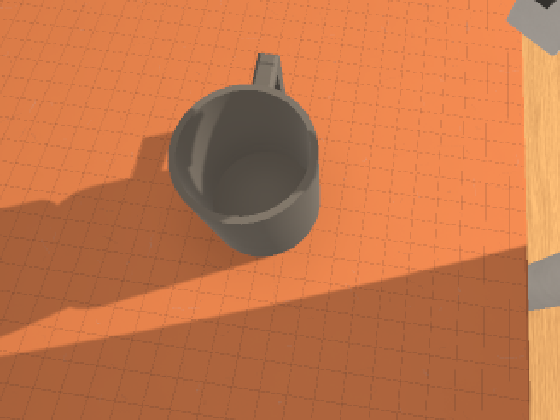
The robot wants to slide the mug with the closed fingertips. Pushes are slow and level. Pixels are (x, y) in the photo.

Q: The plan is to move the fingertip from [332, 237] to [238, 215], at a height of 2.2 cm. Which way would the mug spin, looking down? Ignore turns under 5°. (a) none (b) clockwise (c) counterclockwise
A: b
